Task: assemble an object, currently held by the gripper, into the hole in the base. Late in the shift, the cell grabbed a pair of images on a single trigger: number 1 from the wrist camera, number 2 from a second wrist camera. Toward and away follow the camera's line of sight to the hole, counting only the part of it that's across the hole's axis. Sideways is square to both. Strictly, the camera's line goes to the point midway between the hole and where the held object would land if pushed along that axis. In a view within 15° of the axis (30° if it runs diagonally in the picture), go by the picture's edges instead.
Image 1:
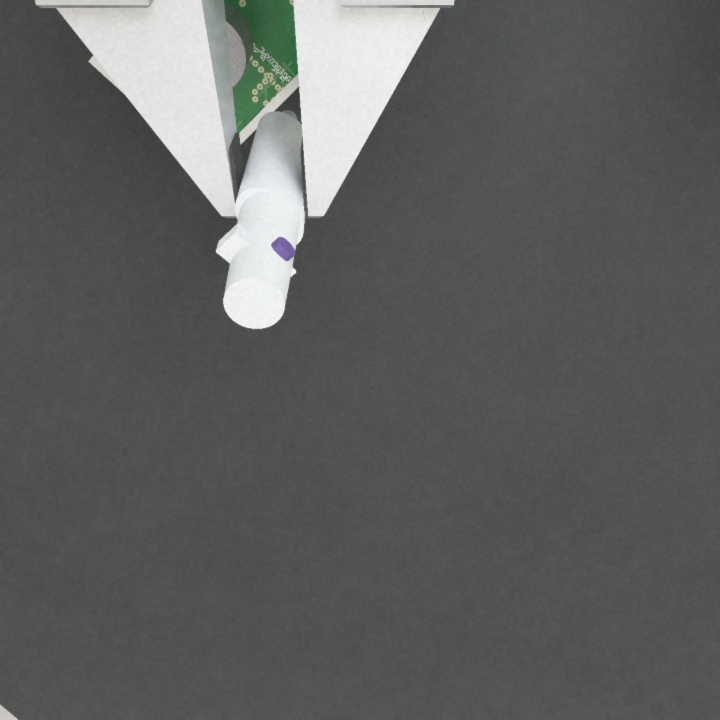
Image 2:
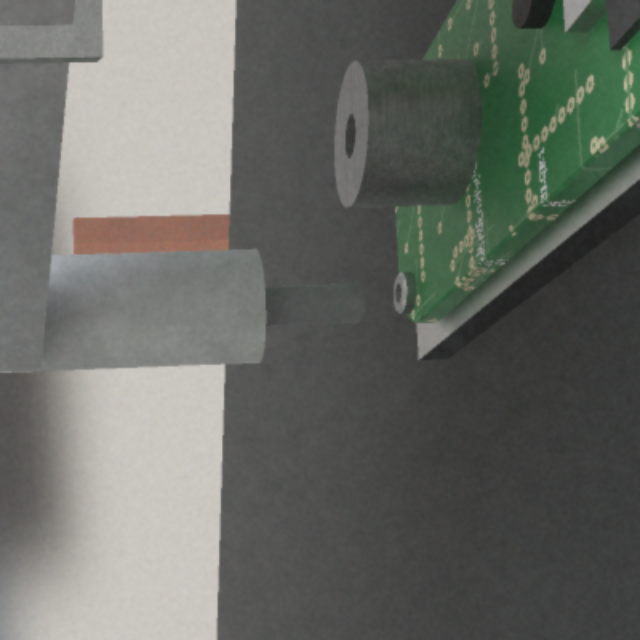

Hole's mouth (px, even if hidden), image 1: x=208, y=54
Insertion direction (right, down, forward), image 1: [0.00, -0.64, 0.77]

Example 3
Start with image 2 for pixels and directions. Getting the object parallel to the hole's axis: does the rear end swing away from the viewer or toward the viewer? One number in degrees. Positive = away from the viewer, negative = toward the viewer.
1
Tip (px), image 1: x=288, y=119

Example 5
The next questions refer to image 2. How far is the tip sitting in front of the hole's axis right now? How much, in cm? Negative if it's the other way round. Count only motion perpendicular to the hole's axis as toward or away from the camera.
1.2

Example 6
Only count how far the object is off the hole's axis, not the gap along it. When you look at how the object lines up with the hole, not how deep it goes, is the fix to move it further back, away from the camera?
Yes
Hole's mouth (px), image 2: x=350, y=136
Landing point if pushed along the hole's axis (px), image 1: x=288, y=118
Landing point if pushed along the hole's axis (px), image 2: x=366, y=302
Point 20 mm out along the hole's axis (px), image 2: x=200, y=139
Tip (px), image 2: x=360, y=302
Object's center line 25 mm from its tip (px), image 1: x=281, y=157
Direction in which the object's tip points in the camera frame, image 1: [-0.02, -0.63, 0.77]
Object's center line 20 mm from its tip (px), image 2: x=206, y=308
